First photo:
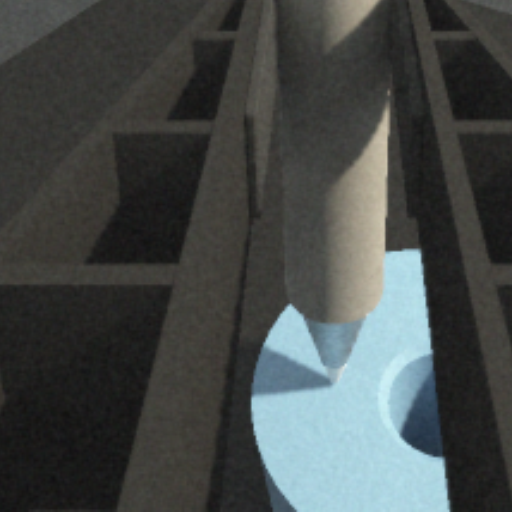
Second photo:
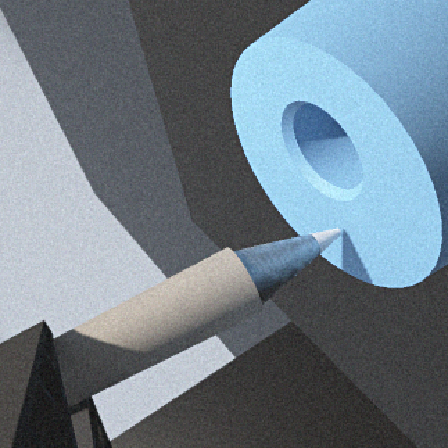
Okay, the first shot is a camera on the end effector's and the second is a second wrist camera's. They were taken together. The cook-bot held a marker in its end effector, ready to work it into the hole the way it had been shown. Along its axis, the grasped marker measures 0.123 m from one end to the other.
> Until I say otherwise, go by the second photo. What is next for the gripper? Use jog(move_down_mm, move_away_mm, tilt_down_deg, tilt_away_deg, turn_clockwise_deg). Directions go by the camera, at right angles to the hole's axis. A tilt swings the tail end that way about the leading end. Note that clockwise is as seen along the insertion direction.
jog(-16.8, -11.9, 7, -4, 0)
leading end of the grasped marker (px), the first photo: (334, 379)
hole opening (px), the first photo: (442, 397)
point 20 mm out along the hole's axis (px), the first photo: (439, 328)
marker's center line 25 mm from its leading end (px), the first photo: (334, 279)
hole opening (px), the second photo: (319, 152)
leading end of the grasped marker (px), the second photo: (339, 231)
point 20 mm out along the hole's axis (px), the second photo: (238, 209)
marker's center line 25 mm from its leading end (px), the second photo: (237, 283)
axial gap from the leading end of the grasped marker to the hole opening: 1.2 mm
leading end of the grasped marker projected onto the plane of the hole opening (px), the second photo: (343, 228)
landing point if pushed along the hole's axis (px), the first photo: (335, 383)
